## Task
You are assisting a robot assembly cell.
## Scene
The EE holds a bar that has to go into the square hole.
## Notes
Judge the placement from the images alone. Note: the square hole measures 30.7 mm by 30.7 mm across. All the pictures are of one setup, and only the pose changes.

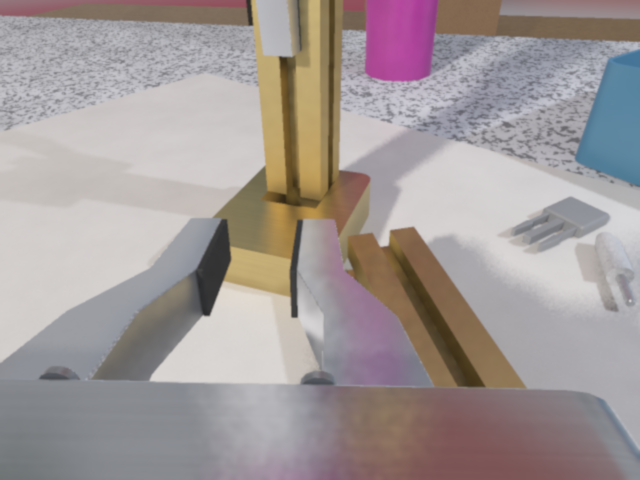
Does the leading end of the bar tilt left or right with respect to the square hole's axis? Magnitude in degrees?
left, 1°

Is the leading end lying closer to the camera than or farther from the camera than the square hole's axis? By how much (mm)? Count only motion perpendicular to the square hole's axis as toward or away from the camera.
farther, 8 mm
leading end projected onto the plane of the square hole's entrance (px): [304, 183]
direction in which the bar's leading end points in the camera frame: [0.01, 0.80, 0.60]

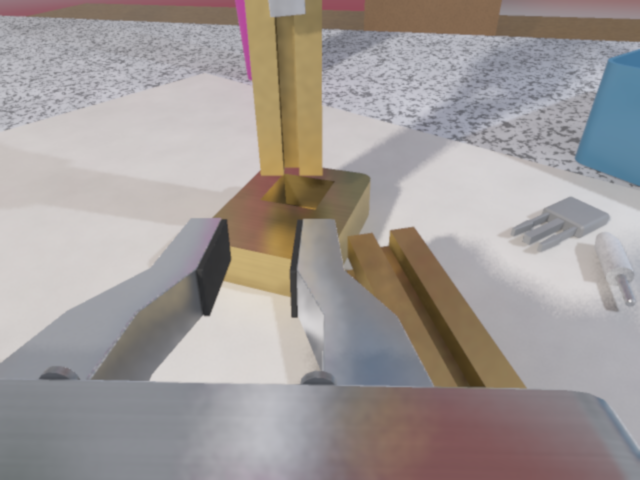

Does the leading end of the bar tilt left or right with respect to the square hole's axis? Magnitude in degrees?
left, 1°

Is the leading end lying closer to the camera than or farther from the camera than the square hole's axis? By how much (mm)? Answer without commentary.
farther, 2 mm
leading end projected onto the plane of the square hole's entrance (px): [294, 188]
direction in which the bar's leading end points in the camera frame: [0.01, 0.80, 0.60]

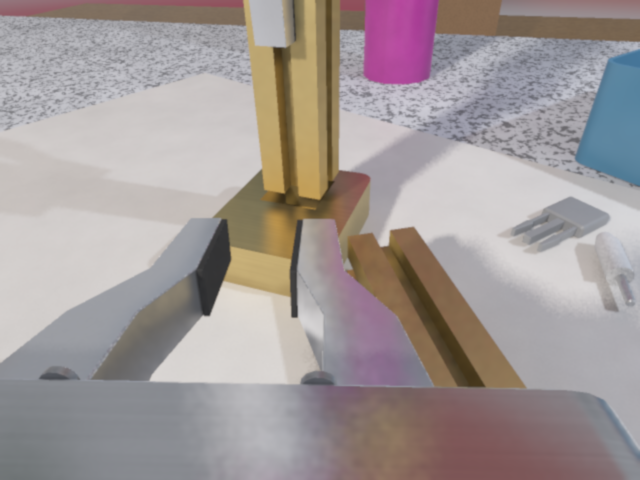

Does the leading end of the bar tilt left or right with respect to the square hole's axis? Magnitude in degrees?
0°

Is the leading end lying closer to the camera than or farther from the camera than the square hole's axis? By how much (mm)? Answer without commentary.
closer, 1 mm
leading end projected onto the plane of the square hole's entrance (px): [303, 191]
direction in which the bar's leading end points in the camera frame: [0.02, 0.79, 0.61]

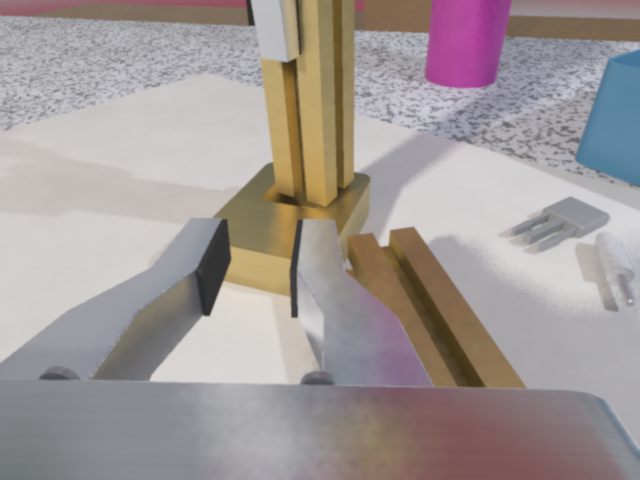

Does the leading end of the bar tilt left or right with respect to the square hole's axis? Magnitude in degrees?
right, 1°

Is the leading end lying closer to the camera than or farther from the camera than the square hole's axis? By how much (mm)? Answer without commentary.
farther, 1 mm
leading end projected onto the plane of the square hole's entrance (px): [316, 188]
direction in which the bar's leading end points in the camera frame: [0.05, 0.78, 0.63]

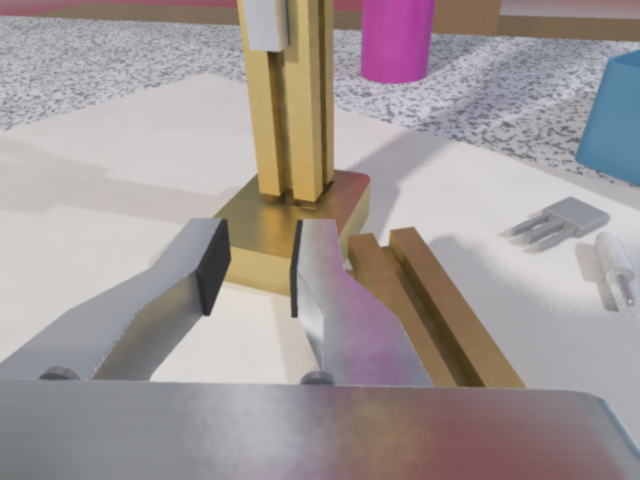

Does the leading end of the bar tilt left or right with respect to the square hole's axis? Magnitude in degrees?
0°

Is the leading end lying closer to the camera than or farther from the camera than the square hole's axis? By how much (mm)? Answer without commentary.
0 mm
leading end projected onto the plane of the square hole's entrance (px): [298, 190]
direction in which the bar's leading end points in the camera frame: [0.03, 0.81, 0.59]

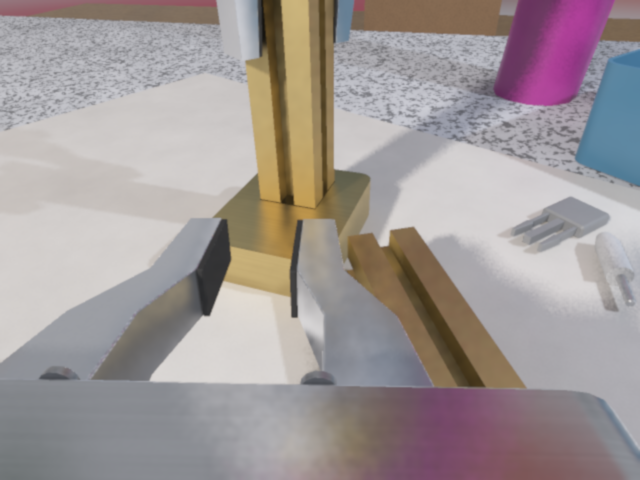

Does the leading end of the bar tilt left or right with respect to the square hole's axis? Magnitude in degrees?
0°

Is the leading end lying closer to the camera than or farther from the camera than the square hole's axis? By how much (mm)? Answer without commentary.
0 mm
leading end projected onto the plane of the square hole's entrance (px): [298, 190]
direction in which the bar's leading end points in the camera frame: [0.03, 0.81, 0.59]

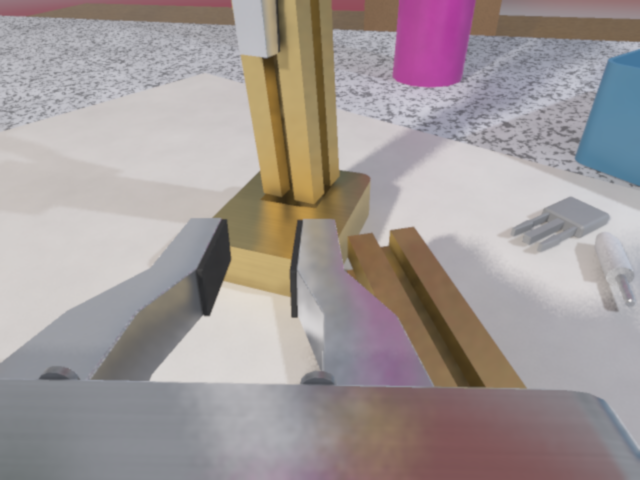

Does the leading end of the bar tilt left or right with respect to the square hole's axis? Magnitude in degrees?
right, 3°

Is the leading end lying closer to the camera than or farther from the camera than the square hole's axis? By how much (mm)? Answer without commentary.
farther, 3 mm
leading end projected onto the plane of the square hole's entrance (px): [302, 187]
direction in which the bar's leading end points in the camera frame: [0.07, 0.79, 0.61]

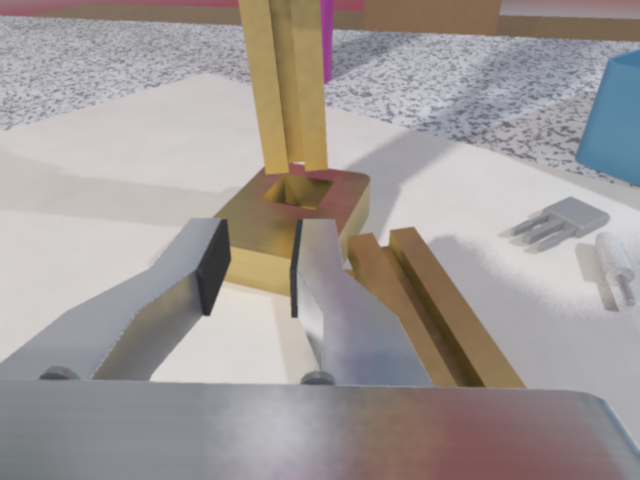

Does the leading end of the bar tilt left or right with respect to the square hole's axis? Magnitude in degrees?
right, 2°

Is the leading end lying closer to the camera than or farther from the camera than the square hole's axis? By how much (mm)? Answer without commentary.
0 mm
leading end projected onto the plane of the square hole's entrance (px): [298, 190]
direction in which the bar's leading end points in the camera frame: [0.06, 0.74, 0.67]
